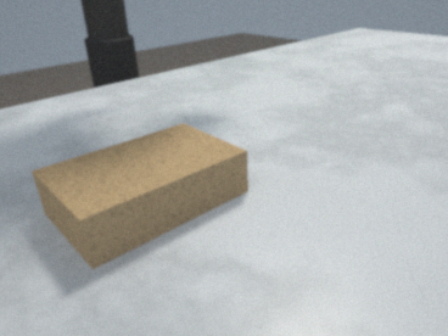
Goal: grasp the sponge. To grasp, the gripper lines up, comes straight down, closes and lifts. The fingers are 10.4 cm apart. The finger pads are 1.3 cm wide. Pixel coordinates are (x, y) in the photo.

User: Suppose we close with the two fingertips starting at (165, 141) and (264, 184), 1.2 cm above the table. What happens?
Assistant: It's held firmly, and lifts cleanly.
